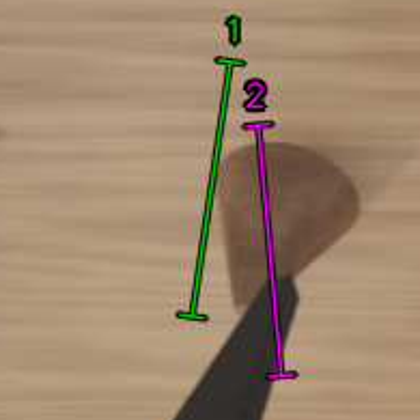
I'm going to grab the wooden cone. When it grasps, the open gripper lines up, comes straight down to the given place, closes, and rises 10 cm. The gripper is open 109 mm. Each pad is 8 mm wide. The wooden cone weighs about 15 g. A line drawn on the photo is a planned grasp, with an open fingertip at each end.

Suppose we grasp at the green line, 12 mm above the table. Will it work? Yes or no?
No
